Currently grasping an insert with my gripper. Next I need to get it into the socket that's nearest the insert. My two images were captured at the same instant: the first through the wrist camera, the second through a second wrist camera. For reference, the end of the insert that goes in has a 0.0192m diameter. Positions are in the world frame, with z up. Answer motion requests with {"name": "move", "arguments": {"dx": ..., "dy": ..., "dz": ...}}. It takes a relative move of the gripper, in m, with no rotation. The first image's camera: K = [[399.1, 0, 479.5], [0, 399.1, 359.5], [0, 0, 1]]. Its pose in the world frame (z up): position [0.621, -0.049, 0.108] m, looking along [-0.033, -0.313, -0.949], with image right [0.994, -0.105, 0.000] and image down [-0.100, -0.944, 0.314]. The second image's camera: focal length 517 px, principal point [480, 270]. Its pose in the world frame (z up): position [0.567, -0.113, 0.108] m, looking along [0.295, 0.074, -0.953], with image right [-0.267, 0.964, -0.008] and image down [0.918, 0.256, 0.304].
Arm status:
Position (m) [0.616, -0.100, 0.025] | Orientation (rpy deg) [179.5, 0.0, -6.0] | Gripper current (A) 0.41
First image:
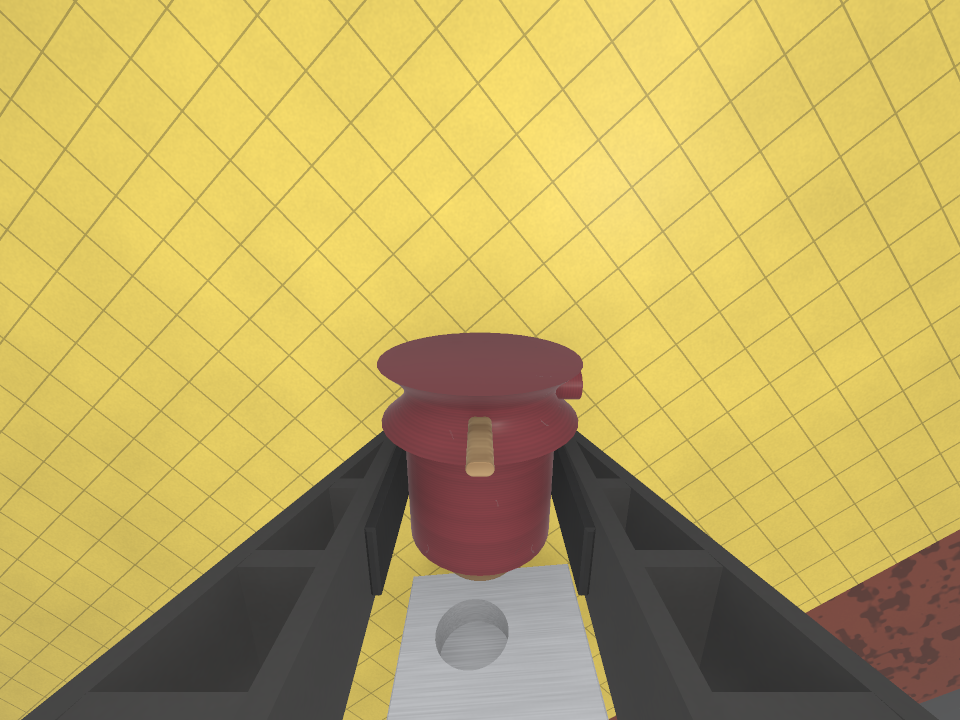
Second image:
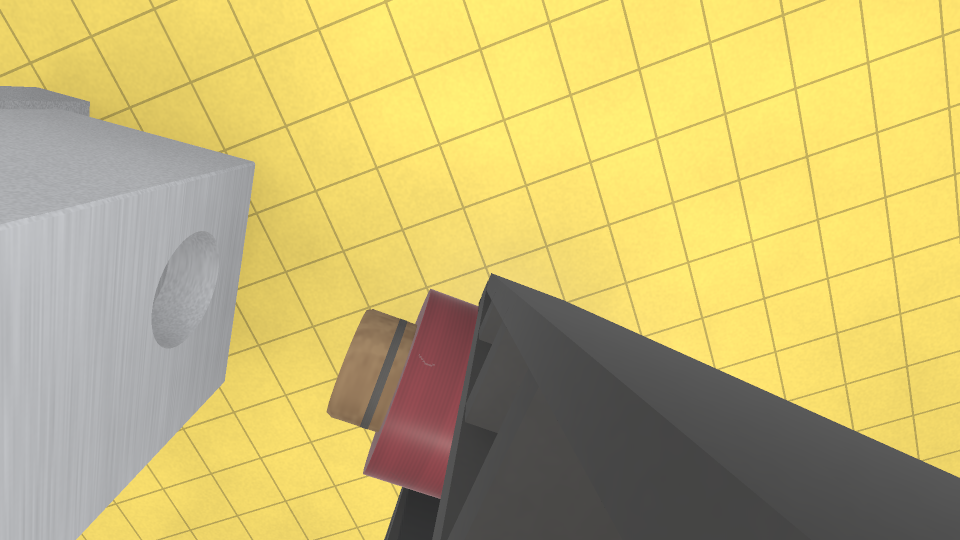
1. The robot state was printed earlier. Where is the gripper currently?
[0.616, -0.100, 0.025]
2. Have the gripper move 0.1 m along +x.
{"name": "move", "arguments": {"dx": 0.100, "dy": 0.000, "dz": 0.000}}
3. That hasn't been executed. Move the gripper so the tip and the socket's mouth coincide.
{"name": "move", "arguments": {"dx": -0.005, "dy": -0.028, "dz": -0.001}}
